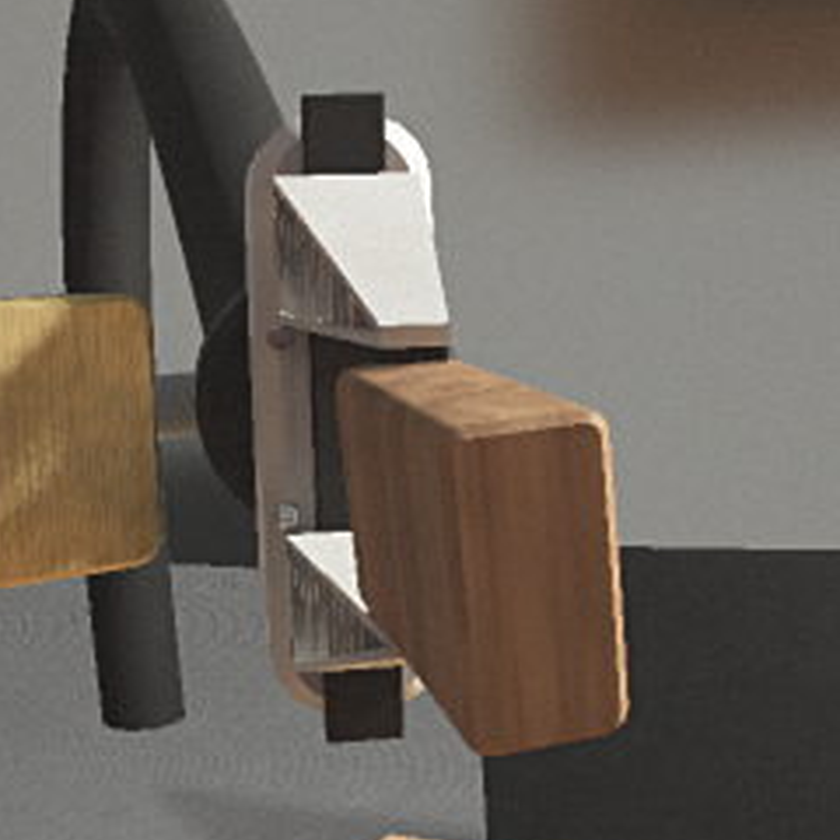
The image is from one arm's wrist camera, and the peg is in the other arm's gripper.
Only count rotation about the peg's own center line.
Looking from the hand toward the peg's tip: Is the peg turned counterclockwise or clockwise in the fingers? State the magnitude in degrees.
Clockwise, 4°
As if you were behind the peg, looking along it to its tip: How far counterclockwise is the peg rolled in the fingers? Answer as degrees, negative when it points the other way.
-4
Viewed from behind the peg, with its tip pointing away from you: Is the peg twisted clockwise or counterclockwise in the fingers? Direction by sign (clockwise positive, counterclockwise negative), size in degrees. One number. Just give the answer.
+4
